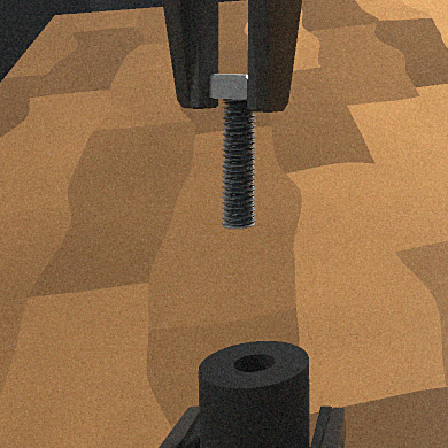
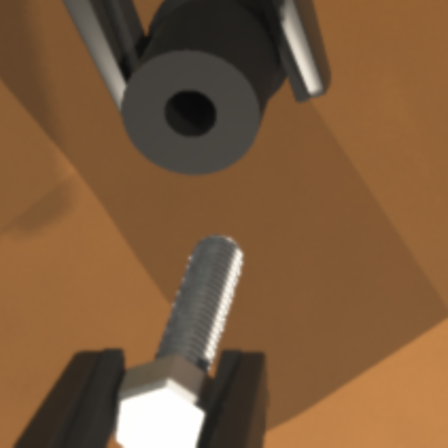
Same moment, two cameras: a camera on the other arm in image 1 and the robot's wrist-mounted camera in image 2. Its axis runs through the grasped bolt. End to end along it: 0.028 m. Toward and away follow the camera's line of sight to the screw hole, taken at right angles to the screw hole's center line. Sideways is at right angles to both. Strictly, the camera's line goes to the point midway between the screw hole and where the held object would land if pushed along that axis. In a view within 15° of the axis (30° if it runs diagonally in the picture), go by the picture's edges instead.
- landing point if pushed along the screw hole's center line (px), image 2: (250, 158)
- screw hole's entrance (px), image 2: (190, 113)
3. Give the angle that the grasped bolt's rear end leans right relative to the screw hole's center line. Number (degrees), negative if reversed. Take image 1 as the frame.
1
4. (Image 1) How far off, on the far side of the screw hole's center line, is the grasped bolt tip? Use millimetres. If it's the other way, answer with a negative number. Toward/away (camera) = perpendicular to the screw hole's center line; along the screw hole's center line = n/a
9.8
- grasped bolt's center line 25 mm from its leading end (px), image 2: (167, 408)
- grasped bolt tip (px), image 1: (238, 225)
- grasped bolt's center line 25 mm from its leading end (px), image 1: (239, 88)
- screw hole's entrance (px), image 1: (254, 362)
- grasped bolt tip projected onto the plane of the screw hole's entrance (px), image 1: (240, 341)
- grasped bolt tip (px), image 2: (218, 255)
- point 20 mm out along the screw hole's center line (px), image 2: (153, 197)
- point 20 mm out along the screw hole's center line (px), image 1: (253, 249)
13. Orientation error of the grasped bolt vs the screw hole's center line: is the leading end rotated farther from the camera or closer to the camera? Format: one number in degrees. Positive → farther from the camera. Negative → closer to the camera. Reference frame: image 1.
-1
